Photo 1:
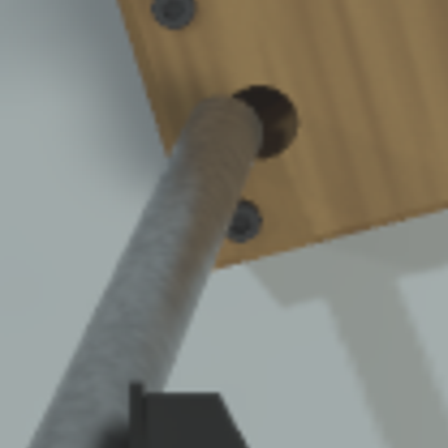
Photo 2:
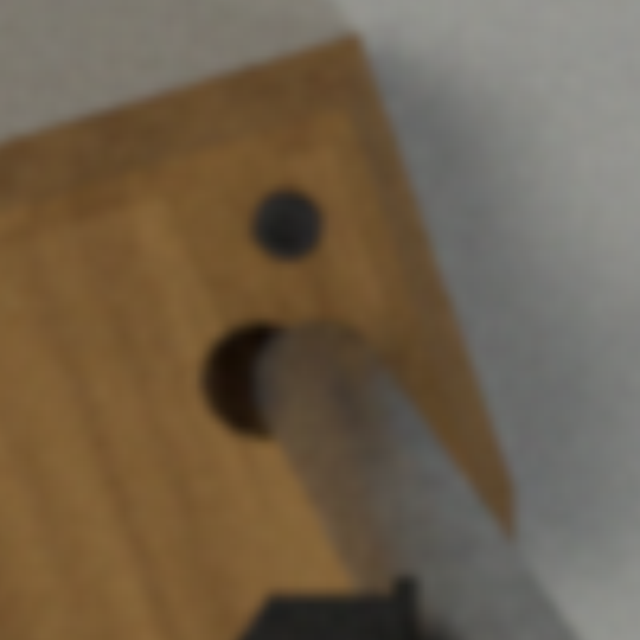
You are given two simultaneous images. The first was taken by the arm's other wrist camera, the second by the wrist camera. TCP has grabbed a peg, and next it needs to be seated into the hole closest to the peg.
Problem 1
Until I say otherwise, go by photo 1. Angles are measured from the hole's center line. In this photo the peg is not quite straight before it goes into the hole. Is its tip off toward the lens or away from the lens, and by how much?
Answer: Toward the lens, 7°
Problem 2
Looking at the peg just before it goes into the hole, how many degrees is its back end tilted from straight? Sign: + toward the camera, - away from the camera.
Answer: -7°
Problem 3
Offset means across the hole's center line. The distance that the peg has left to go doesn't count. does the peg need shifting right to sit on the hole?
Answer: yes
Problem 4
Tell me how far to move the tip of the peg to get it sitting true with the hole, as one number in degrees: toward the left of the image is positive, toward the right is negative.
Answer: 13°
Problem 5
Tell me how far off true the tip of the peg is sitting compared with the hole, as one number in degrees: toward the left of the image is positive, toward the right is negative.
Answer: -13°
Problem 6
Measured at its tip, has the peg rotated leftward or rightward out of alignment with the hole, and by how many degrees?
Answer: Rightward, 13°
